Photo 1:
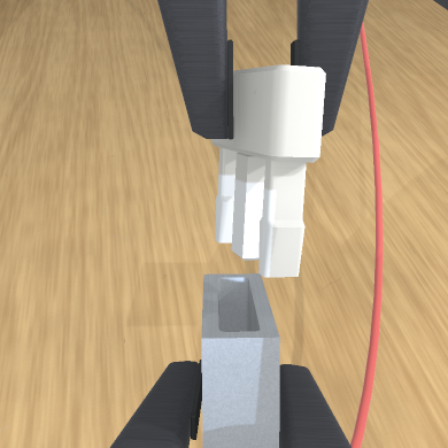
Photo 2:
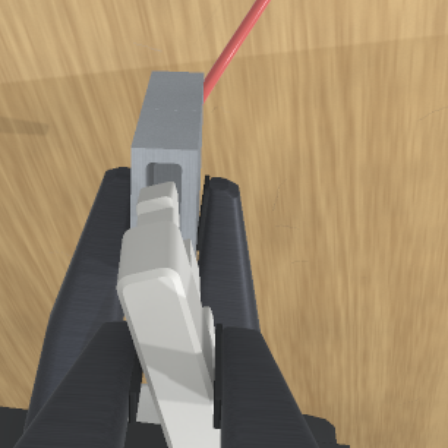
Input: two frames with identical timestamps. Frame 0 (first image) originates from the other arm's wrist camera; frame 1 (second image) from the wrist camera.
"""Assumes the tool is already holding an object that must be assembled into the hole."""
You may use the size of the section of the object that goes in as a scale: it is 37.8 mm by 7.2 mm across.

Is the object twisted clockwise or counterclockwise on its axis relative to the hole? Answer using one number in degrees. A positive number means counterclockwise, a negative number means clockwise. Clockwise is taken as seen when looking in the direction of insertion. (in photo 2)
+16

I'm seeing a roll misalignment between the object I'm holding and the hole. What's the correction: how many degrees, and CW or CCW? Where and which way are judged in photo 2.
16° CW

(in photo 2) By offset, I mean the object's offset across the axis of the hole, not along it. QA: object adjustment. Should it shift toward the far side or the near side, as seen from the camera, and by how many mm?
Far side, 2.6 mm

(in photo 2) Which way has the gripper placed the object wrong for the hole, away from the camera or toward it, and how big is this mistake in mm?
Toward the camera, 2.6 mm.

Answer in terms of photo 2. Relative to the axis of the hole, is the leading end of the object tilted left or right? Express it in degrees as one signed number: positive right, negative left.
-3

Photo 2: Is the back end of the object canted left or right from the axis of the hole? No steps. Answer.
Right

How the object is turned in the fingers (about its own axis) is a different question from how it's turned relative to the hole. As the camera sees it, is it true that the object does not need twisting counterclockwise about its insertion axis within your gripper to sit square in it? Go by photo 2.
Yes

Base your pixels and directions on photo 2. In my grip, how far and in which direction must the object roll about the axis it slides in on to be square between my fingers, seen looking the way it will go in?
16° clockwise

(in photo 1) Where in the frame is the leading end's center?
(252, 256)

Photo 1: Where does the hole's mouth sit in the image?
(235, 300)

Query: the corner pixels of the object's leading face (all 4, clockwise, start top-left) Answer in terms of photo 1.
(214, 239), (243, 239), (299, 276), (264, 277)

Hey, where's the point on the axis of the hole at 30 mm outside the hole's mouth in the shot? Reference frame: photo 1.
(235, 160)

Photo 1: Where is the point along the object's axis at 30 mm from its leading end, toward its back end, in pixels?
(260, 115)

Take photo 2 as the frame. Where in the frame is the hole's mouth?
(162, 243)

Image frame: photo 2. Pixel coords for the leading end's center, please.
(177, 256)

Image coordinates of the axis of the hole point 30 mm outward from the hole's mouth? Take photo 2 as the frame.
(150, 325)

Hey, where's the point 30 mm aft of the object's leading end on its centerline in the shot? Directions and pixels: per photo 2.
(178, 347)

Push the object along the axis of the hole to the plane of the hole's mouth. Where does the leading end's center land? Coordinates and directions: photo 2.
(180, 234)

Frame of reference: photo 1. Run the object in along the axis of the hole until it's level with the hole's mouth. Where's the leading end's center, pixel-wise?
(252, 297)
